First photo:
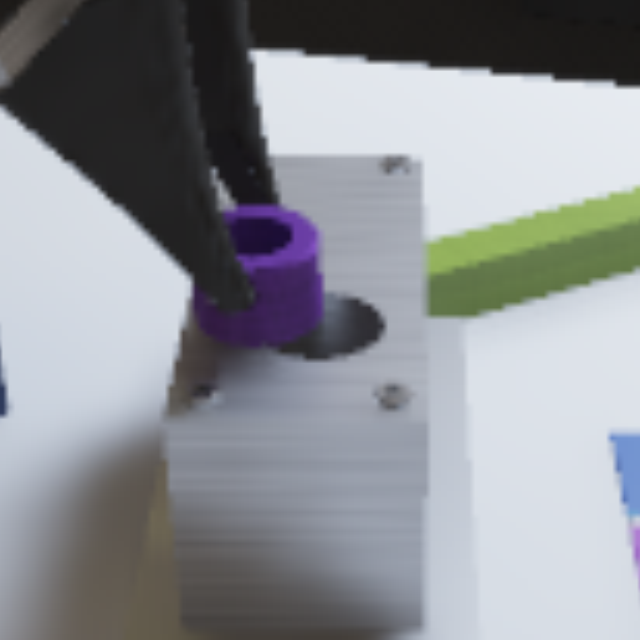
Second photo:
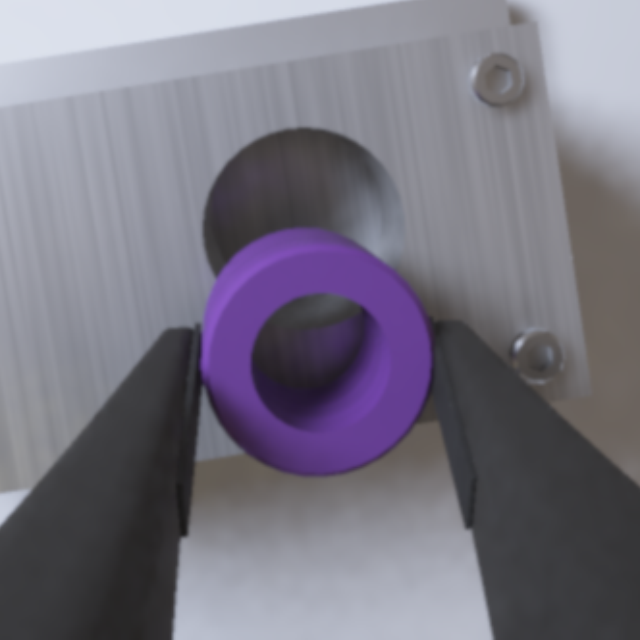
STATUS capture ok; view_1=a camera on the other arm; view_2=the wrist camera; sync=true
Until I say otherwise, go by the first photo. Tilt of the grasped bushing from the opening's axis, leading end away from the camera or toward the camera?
away
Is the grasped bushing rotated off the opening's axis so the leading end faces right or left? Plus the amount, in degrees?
1 deg right
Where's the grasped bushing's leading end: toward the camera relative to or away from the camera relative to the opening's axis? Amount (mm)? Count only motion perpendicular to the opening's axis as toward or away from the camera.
2 mm away
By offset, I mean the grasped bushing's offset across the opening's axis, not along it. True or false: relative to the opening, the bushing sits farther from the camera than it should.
True
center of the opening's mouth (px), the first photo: (320, 325)
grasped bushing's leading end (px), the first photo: (258, 310)
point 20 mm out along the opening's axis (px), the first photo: (317, 218)
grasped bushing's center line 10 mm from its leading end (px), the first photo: (255, 259)
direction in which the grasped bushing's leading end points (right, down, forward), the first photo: [-0.03, 0.79, 0.62]
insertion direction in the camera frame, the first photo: [-0.04, 0.82, 0.58]
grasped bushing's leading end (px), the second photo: (304, 329)
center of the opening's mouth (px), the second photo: (304, 228)
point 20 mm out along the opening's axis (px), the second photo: (315, 252)
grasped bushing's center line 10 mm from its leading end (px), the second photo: (315, 351)
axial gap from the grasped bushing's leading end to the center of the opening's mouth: 2 mm
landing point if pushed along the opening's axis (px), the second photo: (303, 325)
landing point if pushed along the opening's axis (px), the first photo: (259, 319)
